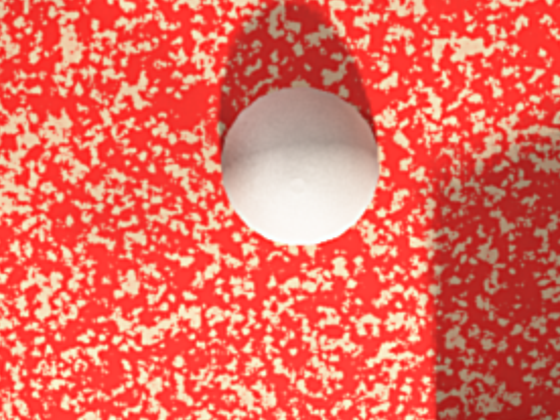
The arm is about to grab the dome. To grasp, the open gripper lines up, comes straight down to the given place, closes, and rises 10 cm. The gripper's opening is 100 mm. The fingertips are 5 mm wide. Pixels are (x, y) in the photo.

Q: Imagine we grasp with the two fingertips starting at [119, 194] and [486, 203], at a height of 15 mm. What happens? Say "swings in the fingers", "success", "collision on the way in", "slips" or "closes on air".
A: slips
